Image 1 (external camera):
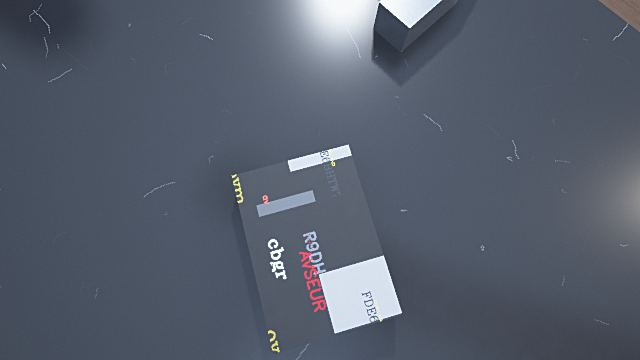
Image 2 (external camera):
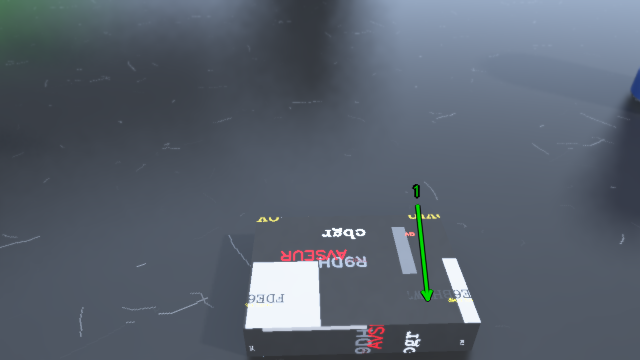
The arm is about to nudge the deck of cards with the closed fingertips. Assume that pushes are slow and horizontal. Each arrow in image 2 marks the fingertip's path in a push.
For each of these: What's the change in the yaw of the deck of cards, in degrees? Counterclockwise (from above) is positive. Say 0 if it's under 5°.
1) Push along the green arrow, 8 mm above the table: -43
